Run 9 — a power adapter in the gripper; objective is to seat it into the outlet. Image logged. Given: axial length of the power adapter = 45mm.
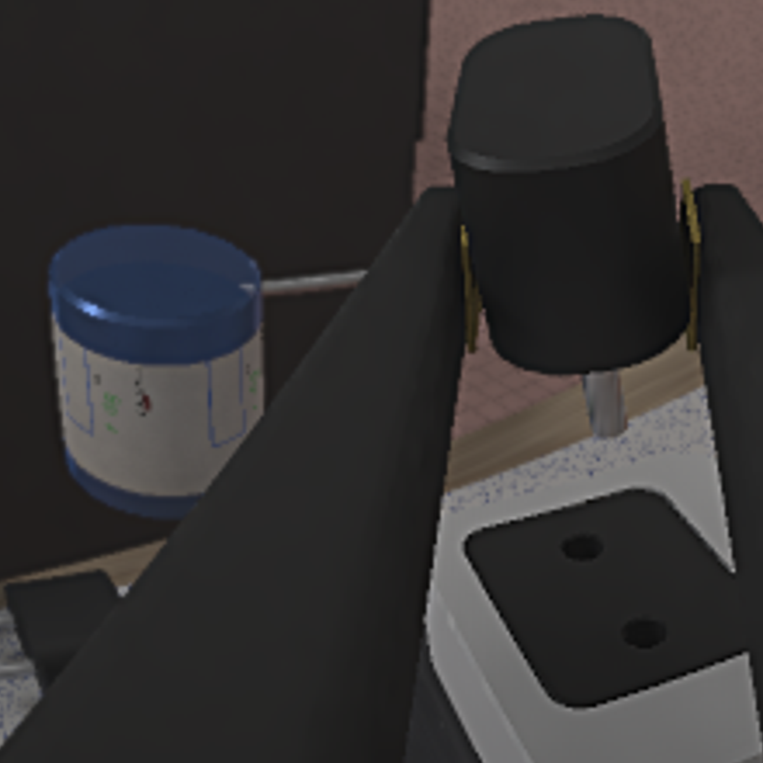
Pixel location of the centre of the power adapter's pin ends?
[608, 381]
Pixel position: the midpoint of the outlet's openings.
[613, 588]
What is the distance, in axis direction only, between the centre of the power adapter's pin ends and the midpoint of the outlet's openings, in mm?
29.5 mm
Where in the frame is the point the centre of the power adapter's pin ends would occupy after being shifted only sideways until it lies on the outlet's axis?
[608, 428]
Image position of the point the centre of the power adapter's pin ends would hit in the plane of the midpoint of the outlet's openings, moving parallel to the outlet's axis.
[612, 539]
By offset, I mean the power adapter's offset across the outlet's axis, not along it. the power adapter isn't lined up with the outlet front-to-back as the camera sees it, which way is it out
back, away from the camera
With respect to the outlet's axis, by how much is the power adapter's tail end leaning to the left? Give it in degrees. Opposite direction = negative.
6
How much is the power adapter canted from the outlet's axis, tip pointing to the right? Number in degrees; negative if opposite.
6
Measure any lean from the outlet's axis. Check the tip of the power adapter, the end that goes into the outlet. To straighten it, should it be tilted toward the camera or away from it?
Toward the camera
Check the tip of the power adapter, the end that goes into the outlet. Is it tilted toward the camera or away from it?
Away from it
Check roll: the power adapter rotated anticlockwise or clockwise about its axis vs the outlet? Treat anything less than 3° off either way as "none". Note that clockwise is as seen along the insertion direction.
clockwise
